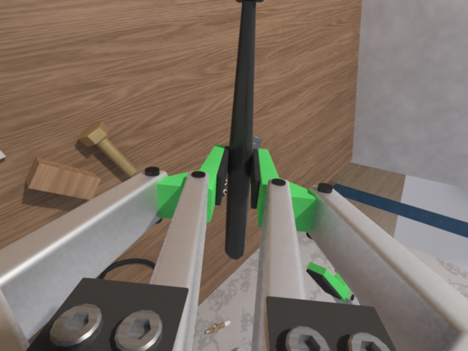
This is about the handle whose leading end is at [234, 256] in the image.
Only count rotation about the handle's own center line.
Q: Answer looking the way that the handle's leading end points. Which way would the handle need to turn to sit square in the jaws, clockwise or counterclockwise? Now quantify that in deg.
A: Counterclockwise, 17 deg
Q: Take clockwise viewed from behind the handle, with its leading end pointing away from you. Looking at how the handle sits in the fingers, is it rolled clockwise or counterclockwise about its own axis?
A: Clockwise
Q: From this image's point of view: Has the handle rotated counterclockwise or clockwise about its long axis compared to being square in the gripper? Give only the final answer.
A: Clockwise
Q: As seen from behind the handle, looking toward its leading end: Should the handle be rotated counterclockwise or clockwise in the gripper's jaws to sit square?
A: Counterclockwise
